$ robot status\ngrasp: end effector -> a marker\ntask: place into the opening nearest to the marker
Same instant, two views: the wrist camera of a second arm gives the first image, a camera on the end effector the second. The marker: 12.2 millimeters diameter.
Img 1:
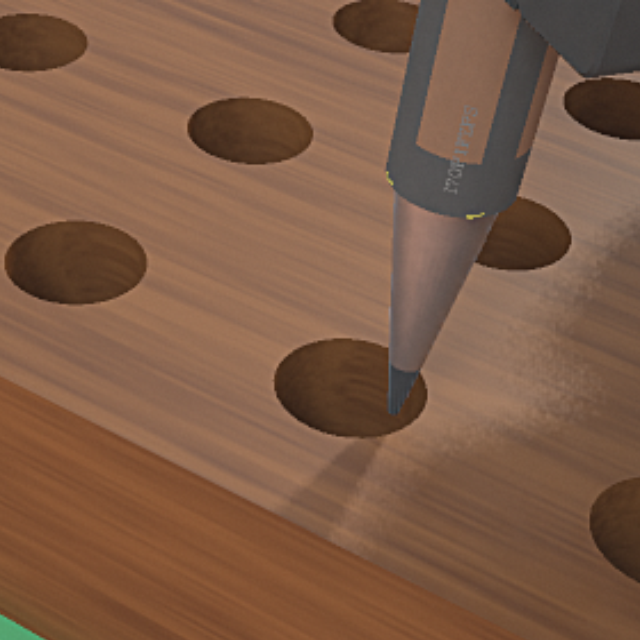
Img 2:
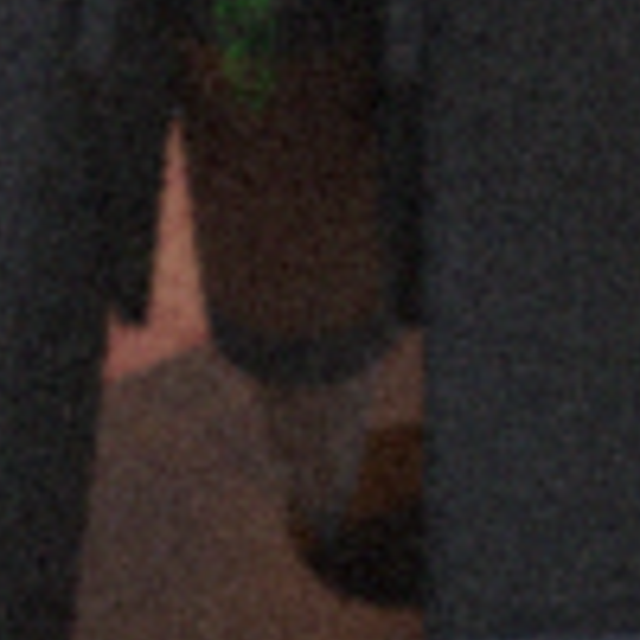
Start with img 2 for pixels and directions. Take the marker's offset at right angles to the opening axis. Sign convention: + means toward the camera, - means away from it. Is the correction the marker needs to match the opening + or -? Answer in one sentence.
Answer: The correction is -.
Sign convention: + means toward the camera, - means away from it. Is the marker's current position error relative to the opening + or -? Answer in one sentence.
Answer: The error is +.
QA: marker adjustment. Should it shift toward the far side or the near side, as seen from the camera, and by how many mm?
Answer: Far side, 2.3 mm
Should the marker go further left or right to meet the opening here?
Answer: right
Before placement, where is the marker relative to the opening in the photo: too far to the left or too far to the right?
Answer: It's too far to the left.
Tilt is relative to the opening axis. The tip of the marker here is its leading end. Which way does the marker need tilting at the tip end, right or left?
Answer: Left
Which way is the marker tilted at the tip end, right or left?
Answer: Right
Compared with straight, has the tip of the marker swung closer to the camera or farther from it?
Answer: farther
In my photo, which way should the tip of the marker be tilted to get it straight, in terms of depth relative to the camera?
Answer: Toward the camera
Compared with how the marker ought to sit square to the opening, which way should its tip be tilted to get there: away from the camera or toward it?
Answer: Toward it
